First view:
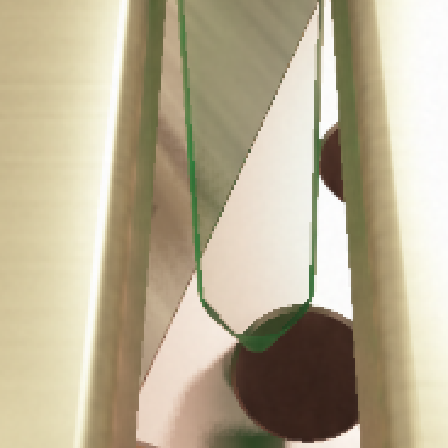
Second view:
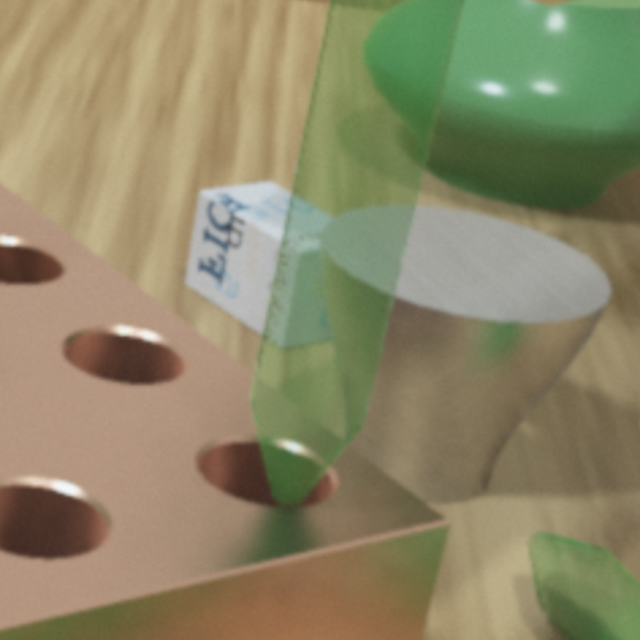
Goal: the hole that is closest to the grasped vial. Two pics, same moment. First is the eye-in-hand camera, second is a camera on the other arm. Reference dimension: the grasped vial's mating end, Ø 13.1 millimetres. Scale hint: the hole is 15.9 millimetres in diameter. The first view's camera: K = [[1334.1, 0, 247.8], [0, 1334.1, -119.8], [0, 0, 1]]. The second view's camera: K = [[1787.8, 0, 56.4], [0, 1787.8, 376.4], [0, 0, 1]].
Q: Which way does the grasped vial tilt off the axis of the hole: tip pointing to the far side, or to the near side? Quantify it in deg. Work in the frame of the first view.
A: Far side, 0.9 deg
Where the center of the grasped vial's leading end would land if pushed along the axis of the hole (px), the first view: (257, 340)
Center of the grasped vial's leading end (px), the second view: (287, 497)
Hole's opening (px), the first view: (305, 370)
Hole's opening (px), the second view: (266, 470)
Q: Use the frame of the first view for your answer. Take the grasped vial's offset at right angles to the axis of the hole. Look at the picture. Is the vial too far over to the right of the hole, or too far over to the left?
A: left
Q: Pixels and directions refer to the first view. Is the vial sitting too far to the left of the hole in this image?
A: Yes
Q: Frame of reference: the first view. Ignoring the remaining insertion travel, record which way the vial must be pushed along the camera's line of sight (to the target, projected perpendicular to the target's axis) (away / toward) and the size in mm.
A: Toward, 4 mm
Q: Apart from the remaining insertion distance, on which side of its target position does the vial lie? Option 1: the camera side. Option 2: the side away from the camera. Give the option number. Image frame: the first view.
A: 2
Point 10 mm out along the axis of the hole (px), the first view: (307, 321)
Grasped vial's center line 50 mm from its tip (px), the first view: (251, 46)
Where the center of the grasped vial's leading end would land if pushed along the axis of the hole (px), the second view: (286, 499)
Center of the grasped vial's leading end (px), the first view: (257, 339)
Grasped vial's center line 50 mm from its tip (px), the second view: (378, 81)
